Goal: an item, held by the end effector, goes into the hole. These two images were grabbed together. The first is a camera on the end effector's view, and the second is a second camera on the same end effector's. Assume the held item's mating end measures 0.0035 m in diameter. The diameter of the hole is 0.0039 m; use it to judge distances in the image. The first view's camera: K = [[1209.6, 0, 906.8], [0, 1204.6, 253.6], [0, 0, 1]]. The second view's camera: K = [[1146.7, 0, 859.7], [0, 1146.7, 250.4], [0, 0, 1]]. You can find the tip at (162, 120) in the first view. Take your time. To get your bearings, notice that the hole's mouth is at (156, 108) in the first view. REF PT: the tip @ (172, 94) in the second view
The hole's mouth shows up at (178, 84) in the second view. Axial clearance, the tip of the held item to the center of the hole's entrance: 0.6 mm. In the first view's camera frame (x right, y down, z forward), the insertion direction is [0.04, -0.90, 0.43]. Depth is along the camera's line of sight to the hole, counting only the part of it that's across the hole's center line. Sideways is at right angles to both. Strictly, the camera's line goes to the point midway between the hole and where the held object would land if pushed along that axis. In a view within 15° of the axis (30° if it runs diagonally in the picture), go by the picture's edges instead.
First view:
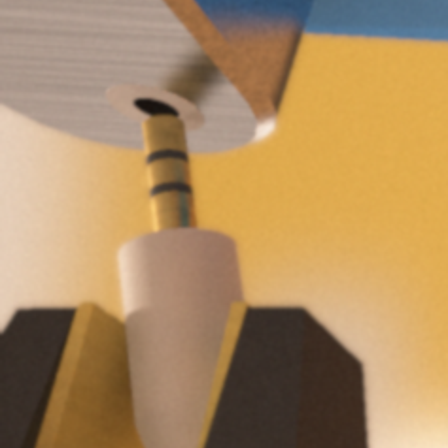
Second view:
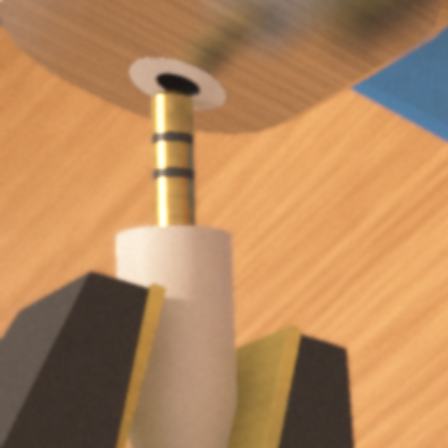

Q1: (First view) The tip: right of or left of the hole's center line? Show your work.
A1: Tip at (162, 120), hole at (156, 108)
Gap along the axis ≈ 0.6 mm
Pushed straight in, it lands at (164, 115)
Its miss has a component of 10.0 px right
Scale that way ≈ 12.34 px/mm
Offset = 10.0 / 12.34 = 0.8 mm
Answer: right
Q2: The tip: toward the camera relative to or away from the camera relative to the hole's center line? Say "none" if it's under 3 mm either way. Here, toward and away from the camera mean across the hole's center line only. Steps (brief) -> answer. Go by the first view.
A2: The first view: tip at (162, 120), hole at (156, 108)
The second view: tip at (172, 94), hole at (178, 84)
Let g be the gap along the axis, d the offset away from the first view's camera, and s the offset to the right in the first view
s ≈ 0.8 mm
In the first view it looks 0.9 mm out along the axis: 0.9 g + 0.44 d = 0.9
In the second view it looks -0.2 mm across the axis (right is positive): -0.79 d + 0.62 s = -0.2
Solving: g = 0.6 mm, d = 0.9 mm
Answer: none
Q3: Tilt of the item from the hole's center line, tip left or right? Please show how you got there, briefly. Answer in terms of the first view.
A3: Tip at (162, 120)
30 mm back along its center line: (198, 413)
If it were straight, that would be at (55, 420)
The difference has a component of 133.3 px right
At about 13.43 px/mm, that's 133.3 / 13.43 = 9.9 mm
Its back end leans asin(9.9 / 30) = 19° that way, so its tip points left
Answer: left
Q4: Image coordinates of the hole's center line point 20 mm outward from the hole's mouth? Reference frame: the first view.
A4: (86, 300)
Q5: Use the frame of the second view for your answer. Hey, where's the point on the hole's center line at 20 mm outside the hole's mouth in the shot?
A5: (111, 268)
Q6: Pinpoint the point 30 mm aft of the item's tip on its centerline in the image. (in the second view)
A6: (179, 404)
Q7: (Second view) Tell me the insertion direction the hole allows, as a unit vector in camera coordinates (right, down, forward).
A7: [0.01, -0.88, 0.48]
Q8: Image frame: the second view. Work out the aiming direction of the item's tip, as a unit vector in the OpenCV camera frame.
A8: [-0.12, -0.98, 0.16]
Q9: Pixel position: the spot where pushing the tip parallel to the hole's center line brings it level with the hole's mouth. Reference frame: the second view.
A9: (174, 89)
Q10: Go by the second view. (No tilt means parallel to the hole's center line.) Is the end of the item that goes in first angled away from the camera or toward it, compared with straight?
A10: toward
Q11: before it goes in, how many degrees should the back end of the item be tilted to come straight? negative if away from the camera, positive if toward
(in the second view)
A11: +11°
